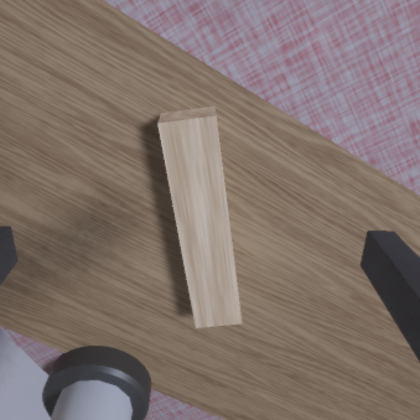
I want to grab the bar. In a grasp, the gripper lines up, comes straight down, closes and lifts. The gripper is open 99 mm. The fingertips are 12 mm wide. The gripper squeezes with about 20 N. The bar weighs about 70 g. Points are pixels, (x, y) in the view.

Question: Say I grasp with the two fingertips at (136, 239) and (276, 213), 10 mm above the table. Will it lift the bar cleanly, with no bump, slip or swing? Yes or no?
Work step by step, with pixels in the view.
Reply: Way in: clear.
The fingers overlap it by 11 mm from their tips.
Width at the pads: 35 mm
Once gripped, the pads press on it about 5° from head-on.
Weight: about 70 g
Center of mass: (204, 225), 2 mm horizontally from the middle of where it's gripped
The pads can hold that.
Answer: Yes
